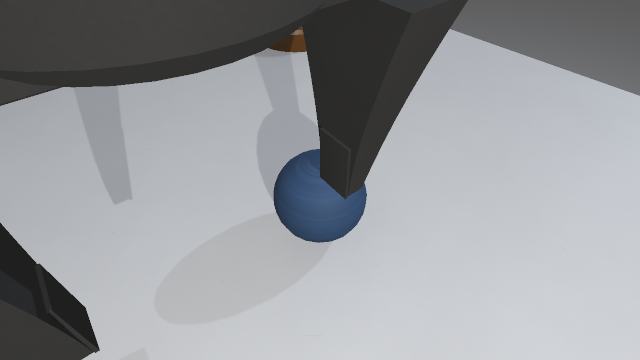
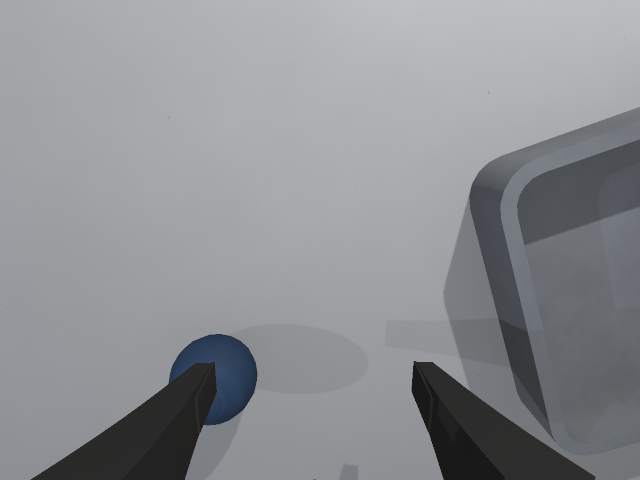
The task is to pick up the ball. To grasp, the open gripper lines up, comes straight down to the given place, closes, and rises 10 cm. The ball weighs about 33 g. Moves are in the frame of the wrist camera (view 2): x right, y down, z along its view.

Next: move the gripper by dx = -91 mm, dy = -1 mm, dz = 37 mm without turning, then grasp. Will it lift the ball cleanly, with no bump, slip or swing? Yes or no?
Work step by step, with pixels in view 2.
Open fingertips: (75, 350) and (236, 349)
Their height above the table: 15 mm
Way in: a finger hits the ball at (227, 392).
Answer: No

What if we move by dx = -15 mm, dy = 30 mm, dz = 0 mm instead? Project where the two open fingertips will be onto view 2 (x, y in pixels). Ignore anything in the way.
(184, 442) and (381, 440)

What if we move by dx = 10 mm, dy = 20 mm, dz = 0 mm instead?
(236, 419) and (432, 418)

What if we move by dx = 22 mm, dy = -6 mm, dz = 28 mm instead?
(271, 346) and (439, 346)

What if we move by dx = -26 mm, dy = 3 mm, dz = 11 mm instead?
(170, 374) and (354, 373)

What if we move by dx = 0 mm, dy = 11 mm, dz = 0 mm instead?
(215, 400) and (412, 399)

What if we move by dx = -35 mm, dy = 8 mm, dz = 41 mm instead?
(177, 364) and (335, 363)
